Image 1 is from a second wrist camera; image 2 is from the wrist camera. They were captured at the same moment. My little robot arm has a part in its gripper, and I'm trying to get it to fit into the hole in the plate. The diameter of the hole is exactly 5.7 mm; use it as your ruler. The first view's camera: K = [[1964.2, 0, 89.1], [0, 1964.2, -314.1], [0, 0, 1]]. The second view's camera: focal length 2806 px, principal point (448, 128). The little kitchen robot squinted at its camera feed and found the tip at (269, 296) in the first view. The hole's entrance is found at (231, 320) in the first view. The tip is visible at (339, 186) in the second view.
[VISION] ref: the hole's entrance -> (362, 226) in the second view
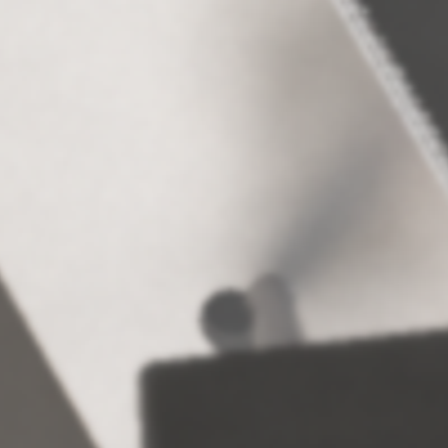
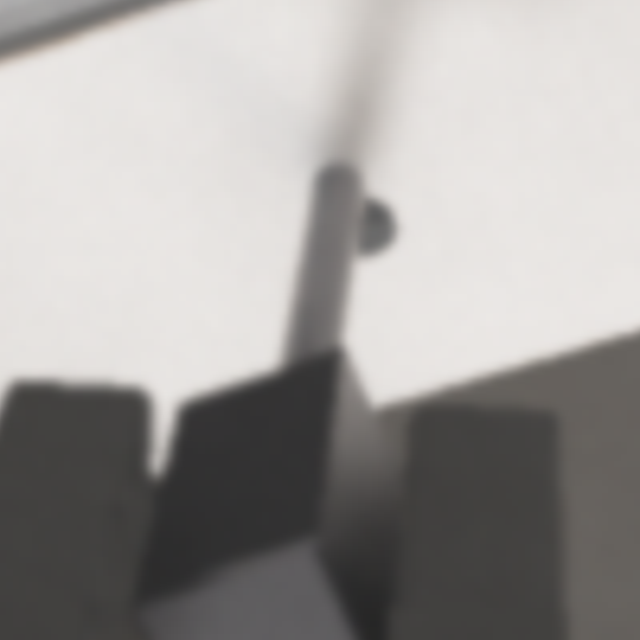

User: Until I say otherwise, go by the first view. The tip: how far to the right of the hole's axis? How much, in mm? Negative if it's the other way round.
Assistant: 3.1

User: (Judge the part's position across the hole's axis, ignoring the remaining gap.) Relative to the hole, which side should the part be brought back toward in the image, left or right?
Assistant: Left

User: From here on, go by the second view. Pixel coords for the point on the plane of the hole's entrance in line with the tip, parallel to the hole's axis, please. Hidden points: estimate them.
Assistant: (339, 184)

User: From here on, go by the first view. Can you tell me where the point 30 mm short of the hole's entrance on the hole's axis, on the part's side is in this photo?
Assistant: (218, 445)

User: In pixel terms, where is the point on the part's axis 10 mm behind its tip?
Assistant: (280, 334)

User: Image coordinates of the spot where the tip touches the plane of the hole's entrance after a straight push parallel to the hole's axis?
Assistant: (269, 295)

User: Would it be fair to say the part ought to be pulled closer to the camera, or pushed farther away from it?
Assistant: pushed

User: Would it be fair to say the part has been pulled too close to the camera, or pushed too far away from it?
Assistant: pulled

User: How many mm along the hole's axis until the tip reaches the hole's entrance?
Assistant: 0.3 mm

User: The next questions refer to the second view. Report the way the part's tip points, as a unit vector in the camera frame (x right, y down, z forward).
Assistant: [0.03, -0.36, 0.93]

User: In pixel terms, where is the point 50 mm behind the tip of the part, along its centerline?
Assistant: (287, 496)

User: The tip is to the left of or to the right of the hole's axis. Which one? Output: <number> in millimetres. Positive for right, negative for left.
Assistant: -2.4

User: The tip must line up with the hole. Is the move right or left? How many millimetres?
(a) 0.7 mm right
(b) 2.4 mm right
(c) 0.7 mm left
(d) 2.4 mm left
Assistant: b
